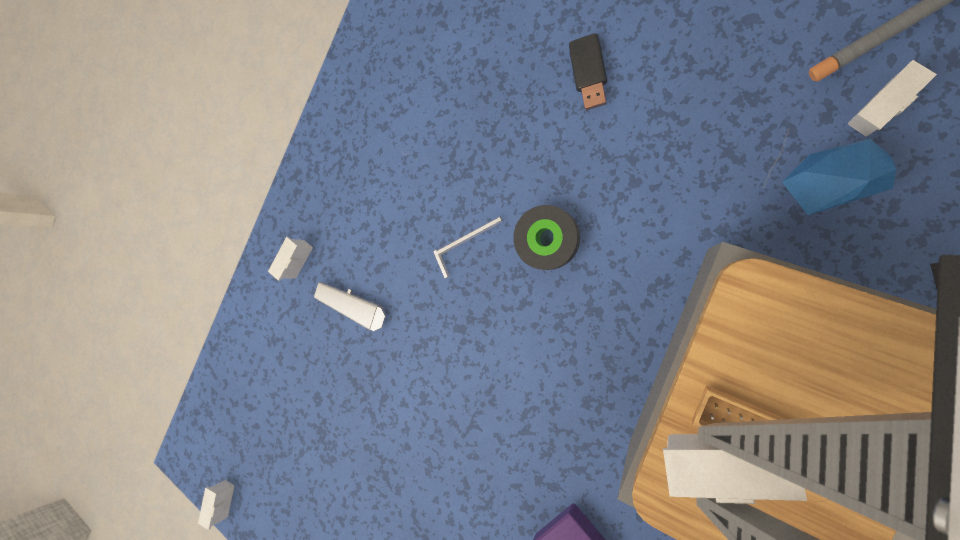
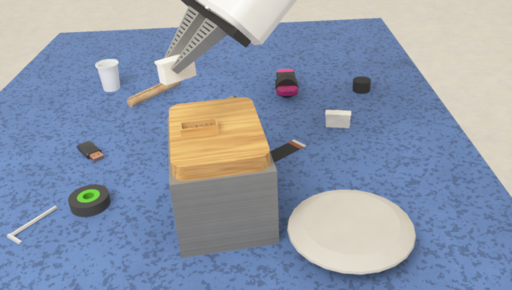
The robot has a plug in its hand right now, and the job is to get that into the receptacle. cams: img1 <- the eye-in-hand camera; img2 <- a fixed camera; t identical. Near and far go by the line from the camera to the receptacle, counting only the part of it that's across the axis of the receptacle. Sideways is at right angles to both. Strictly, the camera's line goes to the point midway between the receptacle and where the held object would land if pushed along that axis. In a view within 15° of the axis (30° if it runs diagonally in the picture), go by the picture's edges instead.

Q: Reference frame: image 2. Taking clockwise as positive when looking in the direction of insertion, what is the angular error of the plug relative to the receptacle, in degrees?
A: -28°
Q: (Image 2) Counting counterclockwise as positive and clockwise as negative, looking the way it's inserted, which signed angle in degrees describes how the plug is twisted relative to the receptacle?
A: 28°
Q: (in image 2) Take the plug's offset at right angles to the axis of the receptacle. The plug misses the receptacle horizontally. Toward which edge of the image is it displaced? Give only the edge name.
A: left
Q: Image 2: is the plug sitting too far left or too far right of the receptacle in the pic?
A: too far left
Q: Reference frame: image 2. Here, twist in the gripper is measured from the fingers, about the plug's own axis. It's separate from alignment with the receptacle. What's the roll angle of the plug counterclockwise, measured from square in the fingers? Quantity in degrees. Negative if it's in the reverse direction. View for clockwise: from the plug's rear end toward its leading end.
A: 9
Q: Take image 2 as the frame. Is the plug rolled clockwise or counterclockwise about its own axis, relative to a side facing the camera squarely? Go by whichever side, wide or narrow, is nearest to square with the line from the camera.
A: Counterclockwise
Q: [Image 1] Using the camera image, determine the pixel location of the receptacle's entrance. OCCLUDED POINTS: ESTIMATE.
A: [746, 427]
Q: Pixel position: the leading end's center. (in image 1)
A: [724, 453]
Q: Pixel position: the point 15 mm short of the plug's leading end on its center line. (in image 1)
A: [730, 470]
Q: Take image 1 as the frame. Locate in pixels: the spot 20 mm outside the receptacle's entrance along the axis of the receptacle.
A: [756, 447]
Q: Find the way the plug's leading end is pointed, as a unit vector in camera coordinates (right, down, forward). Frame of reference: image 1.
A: [0.37, 0.08, 0.92]
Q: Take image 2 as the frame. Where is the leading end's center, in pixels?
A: [178, 79]
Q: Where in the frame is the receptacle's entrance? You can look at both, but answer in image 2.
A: [198, 123]
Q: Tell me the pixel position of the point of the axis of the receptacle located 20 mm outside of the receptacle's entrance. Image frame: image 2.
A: [196, 102]
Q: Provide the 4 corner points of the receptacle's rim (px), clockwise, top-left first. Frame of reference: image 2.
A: [181, 122], [215, 118], [216, 124], [181, 129]
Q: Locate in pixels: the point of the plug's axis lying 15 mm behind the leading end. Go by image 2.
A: [175, 60]
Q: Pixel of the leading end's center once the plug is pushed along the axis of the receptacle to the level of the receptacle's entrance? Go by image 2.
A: [184, 125]
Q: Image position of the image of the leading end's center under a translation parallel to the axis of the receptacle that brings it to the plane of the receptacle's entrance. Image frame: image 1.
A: [711, 411]
